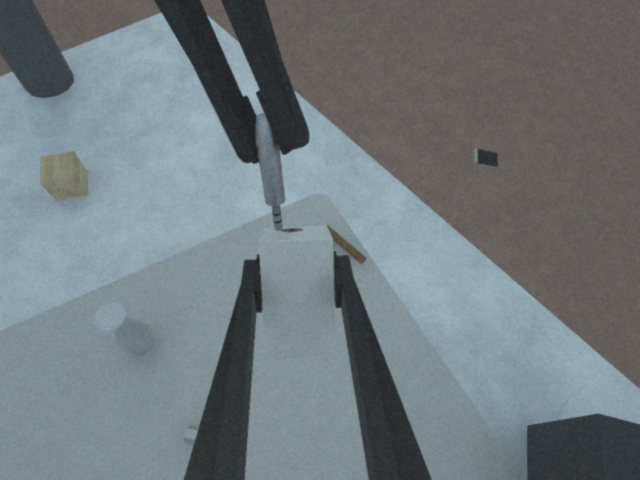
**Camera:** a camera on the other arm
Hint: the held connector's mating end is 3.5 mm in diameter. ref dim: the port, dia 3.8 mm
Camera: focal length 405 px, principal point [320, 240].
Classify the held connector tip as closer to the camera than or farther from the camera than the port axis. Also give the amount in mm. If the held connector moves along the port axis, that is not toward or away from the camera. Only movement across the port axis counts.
Can't tell exactly from this view: probably between 9 mm closer and 2 mm farther. I'd look again from closer, or from another side.
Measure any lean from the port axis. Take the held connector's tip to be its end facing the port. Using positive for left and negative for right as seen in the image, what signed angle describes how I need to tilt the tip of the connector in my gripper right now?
3°
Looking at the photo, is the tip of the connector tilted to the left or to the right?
To the right.
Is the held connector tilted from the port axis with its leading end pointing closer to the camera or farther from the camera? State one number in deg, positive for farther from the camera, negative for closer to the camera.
+25
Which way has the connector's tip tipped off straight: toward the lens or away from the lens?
Away from the lens, by 25°.
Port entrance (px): [291, 230]
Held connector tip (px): [278, 229]
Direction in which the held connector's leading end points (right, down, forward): [0.04, 0.79, 0.61]
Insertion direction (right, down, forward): [0.03, 0.98, 0.21]
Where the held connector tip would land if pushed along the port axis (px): [279, 233]
